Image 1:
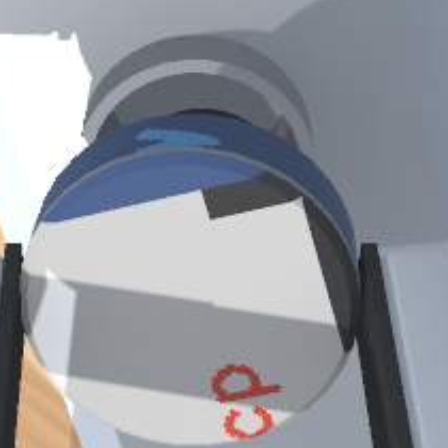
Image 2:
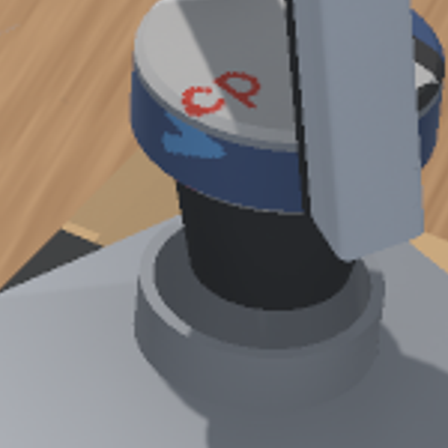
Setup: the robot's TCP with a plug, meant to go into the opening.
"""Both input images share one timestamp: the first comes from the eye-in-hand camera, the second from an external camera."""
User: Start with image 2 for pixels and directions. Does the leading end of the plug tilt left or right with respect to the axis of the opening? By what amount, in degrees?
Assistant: 1° right
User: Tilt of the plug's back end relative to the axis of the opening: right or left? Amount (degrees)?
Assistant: 1° left
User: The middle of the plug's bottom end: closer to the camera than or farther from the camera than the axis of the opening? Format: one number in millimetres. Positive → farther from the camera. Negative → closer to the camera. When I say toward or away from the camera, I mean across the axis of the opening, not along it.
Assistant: -0.7
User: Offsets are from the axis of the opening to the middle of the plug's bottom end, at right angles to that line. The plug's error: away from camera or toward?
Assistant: Toward the camera.
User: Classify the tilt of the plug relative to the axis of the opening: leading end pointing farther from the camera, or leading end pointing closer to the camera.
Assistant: closer
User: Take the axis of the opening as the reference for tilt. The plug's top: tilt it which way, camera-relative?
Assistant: Toward the camera.
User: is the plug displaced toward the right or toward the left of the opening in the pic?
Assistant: toward the right
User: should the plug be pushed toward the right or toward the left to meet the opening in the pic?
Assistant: toward the left
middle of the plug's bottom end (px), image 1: x=203, y=180
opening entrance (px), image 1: x=195, y=170
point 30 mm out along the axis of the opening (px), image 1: x=192, y=296
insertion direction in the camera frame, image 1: [0.04, -0.46, 0.89]
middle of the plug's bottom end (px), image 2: x=270, y=261
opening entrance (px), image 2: x=262, y=278
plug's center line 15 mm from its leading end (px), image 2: x=280, y=156
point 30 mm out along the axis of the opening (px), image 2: x=286, y=72
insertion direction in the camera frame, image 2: [-0.05, 0.75, 0.66]
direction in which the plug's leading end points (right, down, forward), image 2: [-0.03, 0.78, 0.63]
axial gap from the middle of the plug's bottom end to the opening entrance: 3.2 mm
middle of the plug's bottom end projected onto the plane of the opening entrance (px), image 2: x=267, y=283
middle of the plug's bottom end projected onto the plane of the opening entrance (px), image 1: x=203, y=168
